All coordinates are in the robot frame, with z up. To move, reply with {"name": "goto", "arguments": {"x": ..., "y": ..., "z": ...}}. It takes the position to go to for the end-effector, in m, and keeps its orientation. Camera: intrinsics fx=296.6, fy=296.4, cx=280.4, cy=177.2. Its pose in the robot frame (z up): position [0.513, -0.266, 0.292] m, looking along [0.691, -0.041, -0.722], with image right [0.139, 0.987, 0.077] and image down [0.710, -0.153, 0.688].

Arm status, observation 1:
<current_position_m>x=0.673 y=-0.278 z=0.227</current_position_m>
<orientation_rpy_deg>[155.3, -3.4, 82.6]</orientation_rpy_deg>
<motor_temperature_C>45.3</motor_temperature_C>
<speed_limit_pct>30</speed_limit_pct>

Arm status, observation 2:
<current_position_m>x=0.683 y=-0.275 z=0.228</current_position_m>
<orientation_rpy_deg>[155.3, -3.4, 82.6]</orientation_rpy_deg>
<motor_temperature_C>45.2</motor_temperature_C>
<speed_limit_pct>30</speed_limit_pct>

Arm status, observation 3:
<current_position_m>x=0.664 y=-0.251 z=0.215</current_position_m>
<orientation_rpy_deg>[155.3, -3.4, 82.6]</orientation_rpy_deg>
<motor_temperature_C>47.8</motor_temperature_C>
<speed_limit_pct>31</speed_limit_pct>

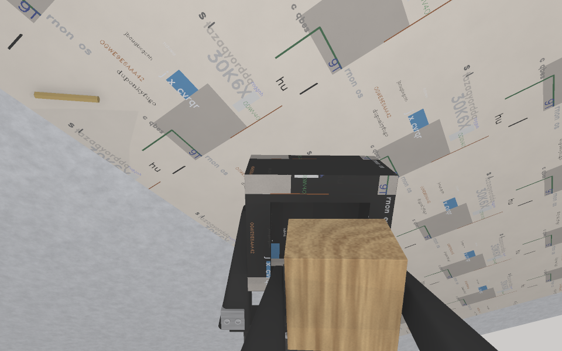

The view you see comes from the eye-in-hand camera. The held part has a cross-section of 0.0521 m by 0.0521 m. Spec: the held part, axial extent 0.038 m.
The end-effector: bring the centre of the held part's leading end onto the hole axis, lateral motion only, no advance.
{"name": "goto", "arguments": {"x": 0.662, "y": -0.259, "z": 0.214}}
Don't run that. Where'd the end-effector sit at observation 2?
x=0.683 y=-0.275 z=0.228
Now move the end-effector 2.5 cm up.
{"name": "goto", "arguments": {"x": 0.664, "y": -0.251, "z": 0.240}}
